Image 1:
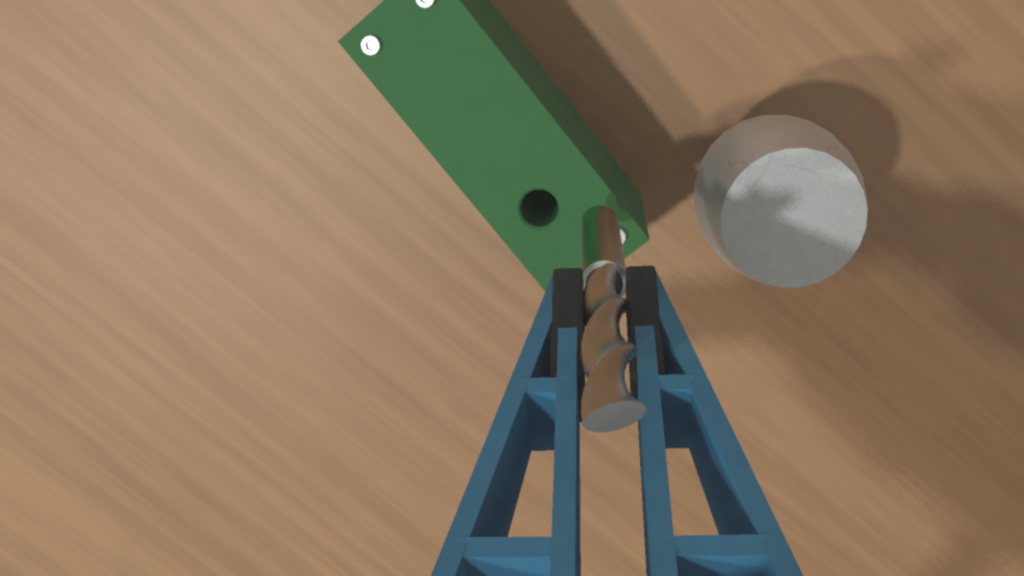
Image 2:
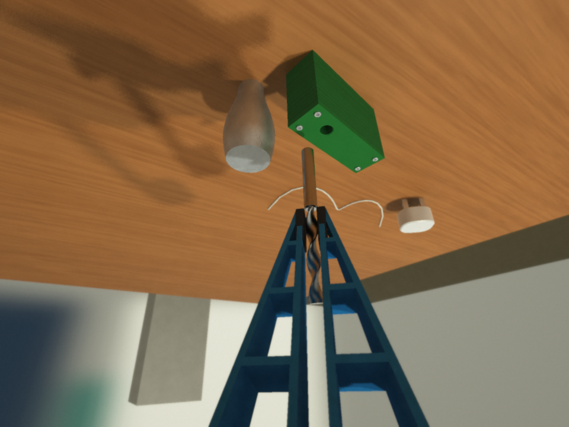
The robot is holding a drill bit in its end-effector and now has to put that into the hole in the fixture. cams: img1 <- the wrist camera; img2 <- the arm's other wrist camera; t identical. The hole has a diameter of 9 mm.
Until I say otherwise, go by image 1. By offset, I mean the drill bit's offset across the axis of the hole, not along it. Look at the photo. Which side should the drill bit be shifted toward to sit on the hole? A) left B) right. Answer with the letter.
A

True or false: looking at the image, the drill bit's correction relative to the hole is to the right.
False

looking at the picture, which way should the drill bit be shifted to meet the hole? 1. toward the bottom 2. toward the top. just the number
1

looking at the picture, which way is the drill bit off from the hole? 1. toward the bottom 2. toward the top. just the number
2

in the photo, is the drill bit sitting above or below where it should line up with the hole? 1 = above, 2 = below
1
